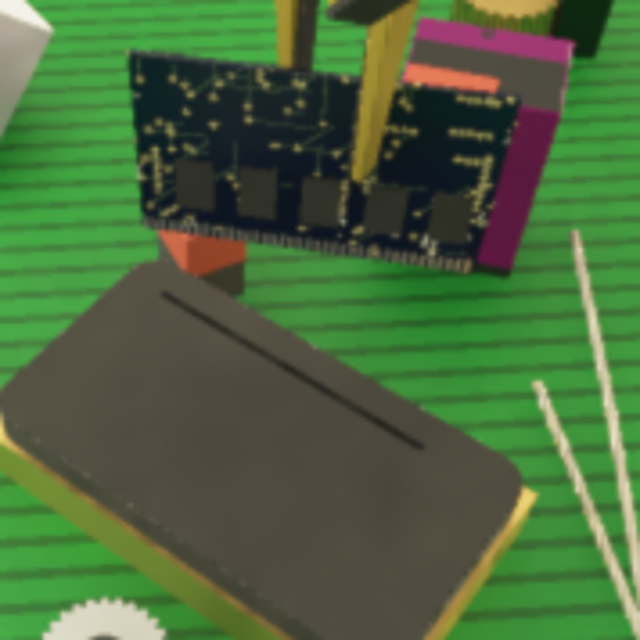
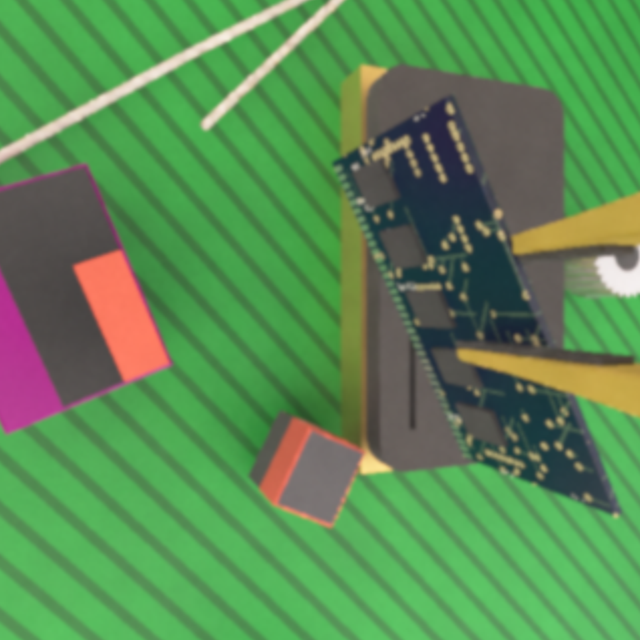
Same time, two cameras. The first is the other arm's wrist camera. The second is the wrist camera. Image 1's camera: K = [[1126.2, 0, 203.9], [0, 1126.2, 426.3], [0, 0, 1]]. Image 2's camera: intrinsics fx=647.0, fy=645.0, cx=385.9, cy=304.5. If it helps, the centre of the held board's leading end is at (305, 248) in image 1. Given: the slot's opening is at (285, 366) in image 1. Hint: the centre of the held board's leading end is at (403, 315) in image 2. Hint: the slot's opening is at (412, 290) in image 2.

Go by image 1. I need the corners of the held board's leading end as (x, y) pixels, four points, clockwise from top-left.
(151, 224), (466, 268), (466, 273), (149, 229)

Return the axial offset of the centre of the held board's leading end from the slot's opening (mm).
24.7

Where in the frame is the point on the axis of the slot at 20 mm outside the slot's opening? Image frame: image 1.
(290, 312)

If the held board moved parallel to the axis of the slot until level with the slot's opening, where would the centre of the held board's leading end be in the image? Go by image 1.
(298, 317)

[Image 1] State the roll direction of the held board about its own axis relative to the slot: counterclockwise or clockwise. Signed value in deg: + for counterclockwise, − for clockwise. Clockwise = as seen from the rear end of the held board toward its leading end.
+27

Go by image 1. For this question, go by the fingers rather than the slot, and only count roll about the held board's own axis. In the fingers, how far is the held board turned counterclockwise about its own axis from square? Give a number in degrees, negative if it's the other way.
+27

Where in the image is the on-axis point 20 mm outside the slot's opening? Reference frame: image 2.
(448, 289)

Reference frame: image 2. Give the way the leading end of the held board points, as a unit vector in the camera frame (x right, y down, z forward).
[-0.43, 0.00, 0.90]

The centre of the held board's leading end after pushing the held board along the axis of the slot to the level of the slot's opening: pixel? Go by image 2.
(363, 314)

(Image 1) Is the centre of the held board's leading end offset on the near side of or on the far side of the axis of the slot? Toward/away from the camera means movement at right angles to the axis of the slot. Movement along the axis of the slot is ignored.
Far side

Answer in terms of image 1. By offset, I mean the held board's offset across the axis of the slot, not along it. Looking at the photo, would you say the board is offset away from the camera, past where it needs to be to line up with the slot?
Yes

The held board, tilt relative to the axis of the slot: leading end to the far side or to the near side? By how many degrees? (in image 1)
1° to the far side

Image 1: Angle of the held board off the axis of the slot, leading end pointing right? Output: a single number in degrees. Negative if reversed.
+1

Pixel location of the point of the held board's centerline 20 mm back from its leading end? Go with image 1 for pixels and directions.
(311, 185)
